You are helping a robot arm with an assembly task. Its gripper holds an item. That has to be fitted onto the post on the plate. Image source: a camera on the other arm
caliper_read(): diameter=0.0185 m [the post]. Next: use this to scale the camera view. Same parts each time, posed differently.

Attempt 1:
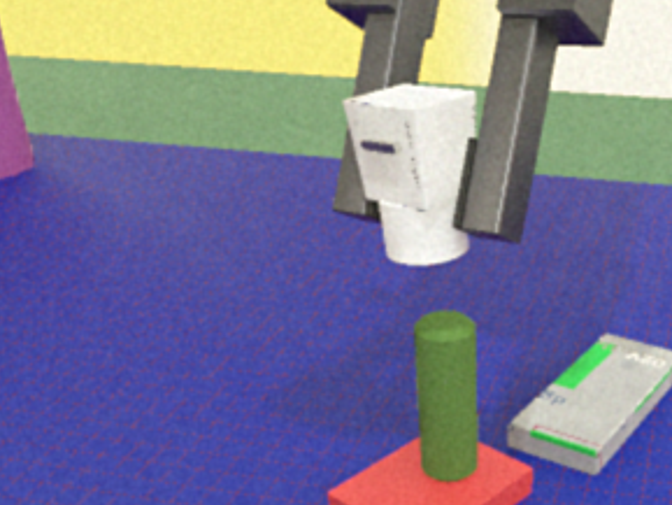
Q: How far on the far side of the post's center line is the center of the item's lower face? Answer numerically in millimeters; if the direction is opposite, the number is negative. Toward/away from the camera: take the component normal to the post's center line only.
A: -4.6
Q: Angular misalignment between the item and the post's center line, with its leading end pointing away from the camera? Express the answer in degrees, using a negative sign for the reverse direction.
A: -3
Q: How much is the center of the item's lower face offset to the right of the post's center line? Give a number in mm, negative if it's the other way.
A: -3.9

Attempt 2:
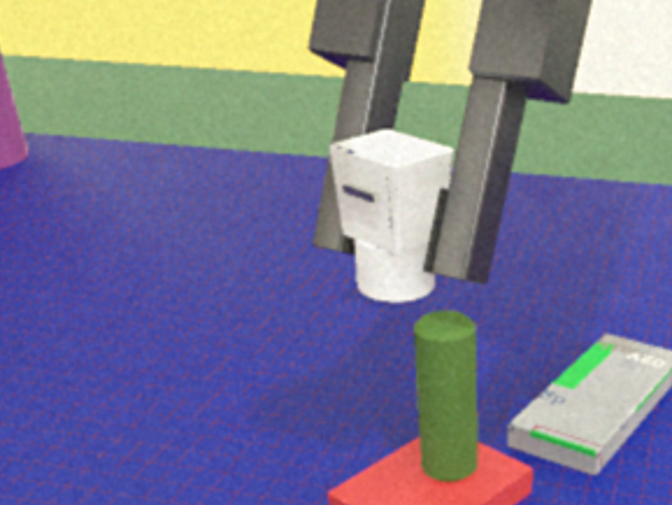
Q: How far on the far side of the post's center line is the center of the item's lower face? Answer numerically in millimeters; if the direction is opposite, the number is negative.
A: 9.2
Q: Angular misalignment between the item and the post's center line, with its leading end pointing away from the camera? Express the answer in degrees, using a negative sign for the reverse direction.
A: 1
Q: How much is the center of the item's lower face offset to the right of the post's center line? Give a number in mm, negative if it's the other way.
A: -13.6

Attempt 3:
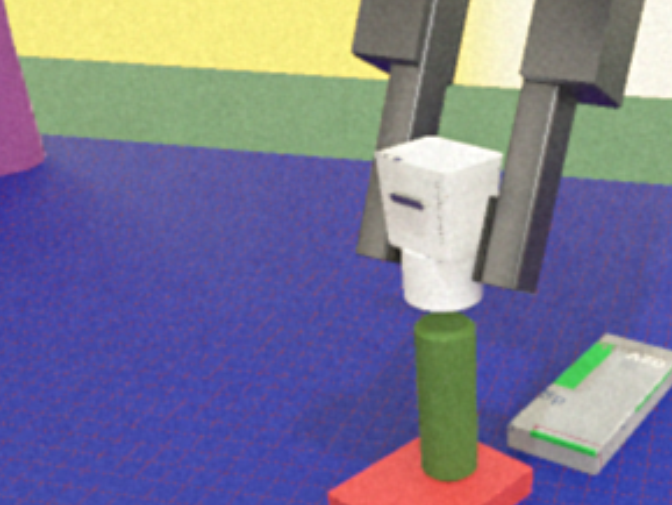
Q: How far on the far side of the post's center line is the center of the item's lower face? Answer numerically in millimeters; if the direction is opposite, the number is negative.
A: 0.0
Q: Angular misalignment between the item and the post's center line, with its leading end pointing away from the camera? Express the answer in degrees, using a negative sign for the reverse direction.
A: 0
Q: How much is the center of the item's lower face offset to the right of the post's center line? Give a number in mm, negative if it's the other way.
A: 0.0

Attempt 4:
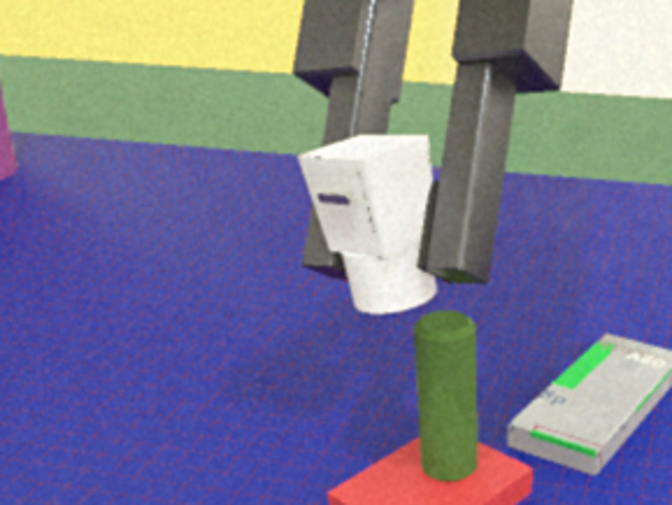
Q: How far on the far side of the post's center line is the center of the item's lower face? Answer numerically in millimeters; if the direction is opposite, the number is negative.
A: -11.7
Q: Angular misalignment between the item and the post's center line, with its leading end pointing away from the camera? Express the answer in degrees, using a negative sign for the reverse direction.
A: -6
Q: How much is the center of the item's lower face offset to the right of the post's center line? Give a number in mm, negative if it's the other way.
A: -13.4

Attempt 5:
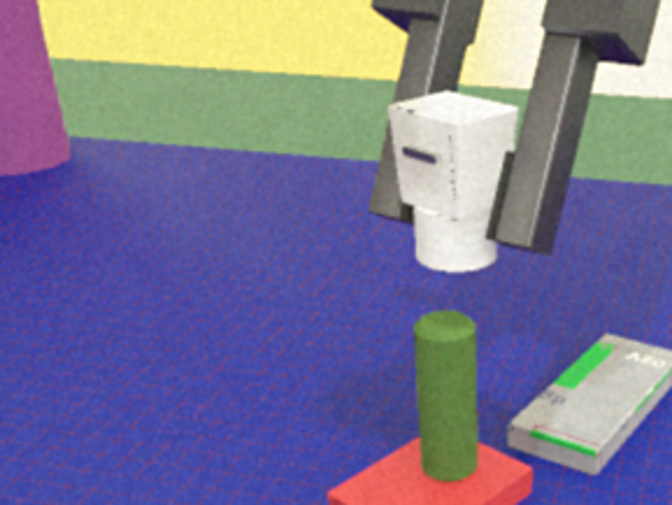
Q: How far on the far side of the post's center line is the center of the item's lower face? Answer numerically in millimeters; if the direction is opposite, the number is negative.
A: -1.0
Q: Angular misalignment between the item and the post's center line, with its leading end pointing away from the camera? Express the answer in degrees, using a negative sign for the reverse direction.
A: 0
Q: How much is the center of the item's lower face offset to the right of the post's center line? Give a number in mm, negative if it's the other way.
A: 4.1

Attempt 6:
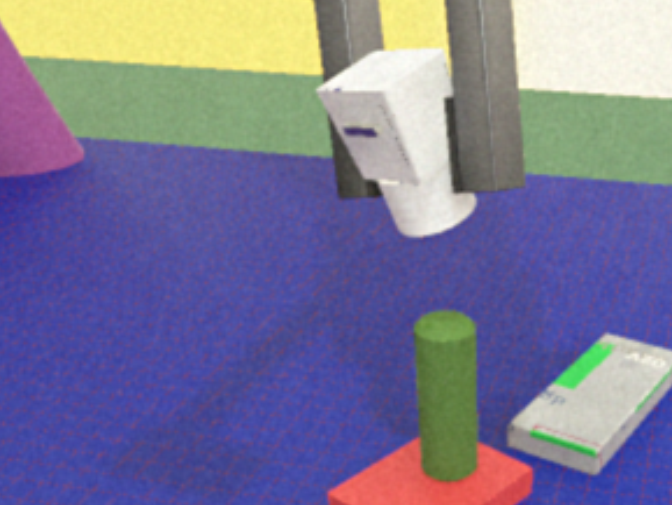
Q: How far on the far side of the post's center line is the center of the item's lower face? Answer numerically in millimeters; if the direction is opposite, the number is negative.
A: -1.4
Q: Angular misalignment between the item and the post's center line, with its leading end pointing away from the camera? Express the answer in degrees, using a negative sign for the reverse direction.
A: 6
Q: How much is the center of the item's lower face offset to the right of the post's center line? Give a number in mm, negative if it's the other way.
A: -1.1

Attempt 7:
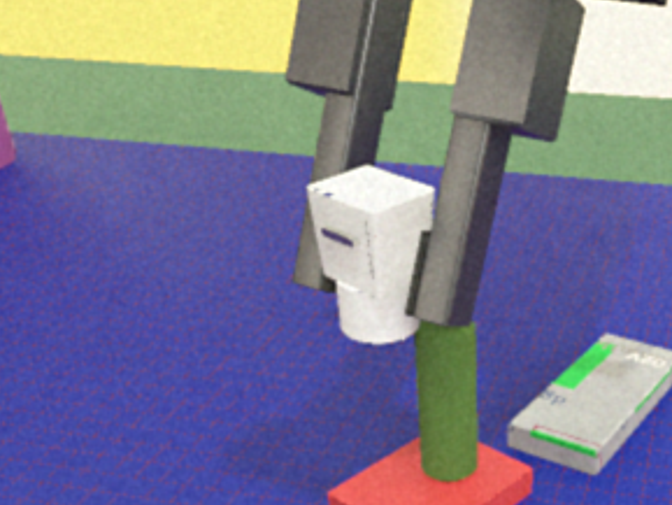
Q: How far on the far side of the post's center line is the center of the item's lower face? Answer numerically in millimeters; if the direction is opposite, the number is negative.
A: -1.4
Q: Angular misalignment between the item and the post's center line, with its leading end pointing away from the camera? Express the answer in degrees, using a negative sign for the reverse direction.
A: 3
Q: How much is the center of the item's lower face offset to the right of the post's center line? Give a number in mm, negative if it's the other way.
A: -18.6

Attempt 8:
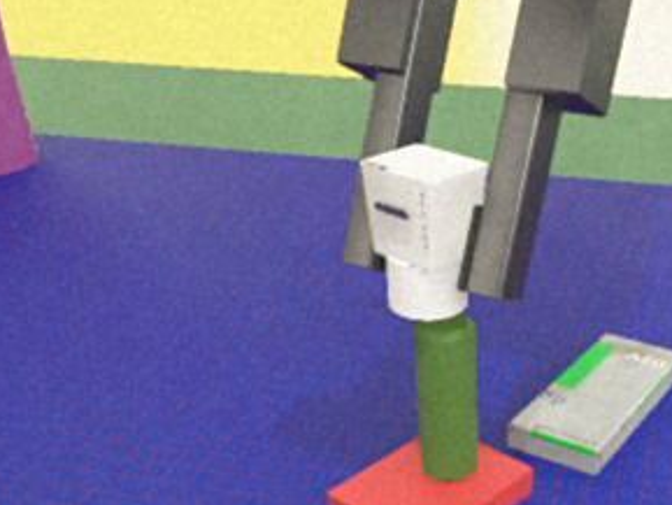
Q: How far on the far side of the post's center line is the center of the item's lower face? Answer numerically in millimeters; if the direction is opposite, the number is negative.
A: -0.9
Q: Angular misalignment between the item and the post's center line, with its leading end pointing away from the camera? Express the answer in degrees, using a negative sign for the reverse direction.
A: 0
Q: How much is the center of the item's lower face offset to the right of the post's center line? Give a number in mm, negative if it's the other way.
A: -4.5
